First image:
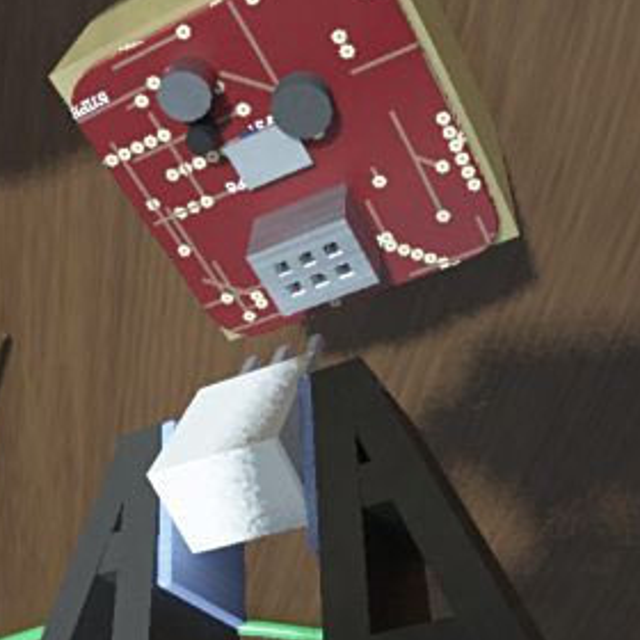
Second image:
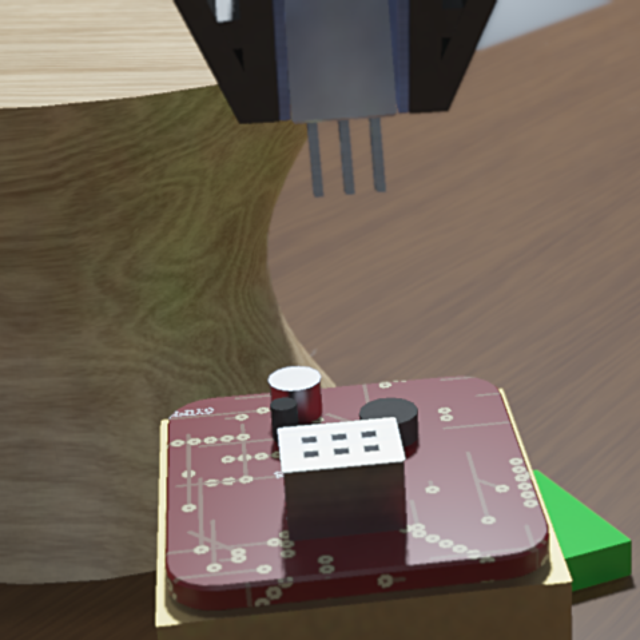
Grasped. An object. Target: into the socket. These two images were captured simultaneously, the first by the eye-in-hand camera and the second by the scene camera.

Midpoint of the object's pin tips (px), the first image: [293, 365]
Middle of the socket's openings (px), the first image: [313, 269]
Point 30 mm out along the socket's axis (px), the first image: [295, 438]
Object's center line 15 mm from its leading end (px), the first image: [257, 445]
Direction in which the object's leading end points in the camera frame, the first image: [0.28, -0.38, 0.88]
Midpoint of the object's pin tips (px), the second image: [349, 193]
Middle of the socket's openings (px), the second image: [340, 444]
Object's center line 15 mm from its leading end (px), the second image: [337, 58]
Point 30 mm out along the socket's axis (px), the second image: [322, 202]
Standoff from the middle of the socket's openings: 28.1 mm
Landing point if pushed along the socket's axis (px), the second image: [363, 412]
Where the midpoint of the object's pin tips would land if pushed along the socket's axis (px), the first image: [310, 215]
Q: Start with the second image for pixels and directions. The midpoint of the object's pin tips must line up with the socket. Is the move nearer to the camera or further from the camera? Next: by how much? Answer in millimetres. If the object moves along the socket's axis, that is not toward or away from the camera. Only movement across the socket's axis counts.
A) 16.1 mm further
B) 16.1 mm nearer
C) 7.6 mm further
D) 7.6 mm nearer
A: D
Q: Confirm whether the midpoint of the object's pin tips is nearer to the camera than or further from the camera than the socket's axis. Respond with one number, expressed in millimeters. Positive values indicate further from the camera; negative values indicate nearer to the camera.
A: +7.6
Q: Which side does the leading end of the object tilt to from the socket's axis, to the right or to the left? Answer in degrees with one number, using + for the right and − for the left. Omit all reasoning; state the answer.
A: +1
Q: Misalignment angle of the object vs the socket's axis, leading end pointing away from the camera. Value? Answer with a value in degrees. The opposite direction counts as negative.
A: -15
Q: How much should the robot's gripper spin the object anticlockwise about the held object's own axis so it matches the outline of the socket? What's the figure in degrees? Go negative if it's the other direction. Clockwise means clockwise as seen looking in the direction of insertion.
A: 0
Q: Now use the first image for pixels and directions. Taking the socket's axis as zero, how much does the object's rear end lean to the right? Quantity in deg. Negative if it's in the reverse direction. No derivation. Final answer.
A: -8
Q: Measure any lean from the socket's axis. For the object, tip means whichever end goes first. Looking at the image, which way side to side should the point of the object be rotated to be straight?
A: Left
